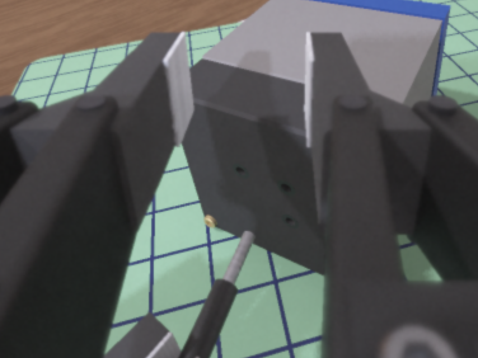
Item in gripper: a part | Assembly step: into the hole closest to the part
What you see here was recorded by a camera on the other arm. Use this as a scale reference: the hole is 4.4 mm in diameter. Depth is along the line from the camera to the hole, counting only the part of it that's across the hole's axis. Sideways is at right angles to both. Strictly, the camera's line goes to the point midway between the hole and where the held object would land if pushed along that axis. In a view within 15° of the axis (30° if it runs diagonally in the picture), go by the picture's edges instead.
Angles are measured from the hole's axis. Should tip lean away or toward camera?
toward

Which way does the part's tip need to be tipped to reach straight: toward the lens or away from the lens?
Toward the lens, by 4°.

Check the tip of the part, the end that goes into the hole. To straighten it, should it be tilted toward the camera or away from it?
Toward the camera

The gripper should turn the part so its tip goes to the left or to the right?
So the tip goes to the right.

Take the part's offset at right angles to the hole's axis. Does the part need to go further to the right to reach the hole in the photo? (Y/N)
Y

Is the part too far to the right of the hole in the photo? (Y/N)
N

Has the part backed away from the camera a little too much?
No

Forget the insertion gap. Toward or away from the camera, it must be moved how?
Away from the camera

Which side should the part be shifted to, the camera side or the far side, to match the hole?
The far side, 2.1 mm.
